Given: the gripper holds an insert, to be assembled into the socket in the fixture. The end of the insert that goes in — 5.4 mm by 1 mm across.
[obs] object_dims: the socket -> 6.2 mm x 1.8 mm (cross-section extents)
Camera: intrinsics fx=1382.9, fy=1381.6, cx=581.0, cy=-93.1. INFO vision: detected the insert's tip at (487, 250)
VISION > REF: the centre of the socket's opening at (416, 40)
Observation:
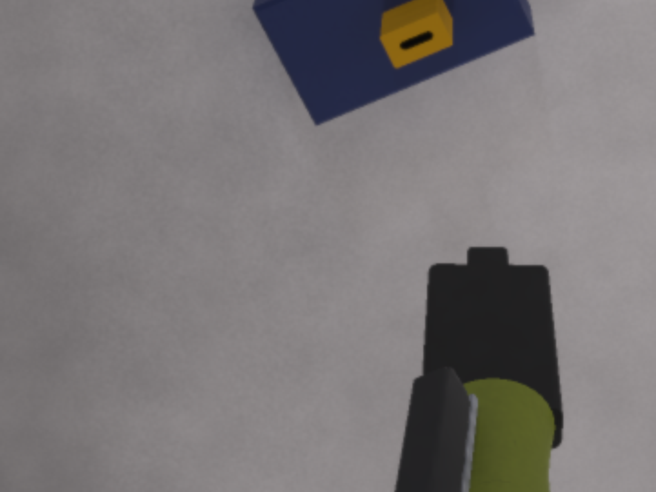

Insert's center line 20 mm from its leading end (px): (489, 335)
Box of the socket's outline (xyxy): [399, 31, 433, 50]
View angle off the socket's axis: 24 deg
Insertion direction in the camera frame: [-0.09, -0.31, 0.94]
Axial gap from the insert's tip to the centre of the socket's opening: 62.0 mm
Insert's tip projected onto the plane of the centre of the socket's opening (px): (477, 56)

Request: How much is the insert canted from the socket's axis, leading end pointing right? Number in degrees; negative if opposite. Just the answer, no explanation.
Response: 1

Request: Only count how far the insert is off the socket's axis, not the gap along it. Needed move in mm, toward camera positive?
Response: 3.2 mm

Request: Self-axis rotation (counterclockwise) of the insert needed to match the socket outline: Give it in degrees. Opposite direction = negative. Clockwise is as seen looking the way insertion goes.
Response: 26

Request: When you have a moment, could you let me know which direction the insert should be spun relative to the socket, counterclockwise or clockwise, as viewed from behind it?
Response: Counterclockwise

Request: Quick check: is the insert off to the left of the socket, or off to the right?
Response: It's off to the right.

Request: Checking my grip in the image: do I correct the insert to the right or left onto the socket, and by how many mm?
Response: Left, 10.5 mm

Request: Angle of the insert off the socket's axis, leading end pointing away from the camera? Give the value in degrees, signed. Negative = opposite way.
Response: 3

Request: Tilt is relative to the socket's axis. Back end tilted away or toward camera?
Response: toward
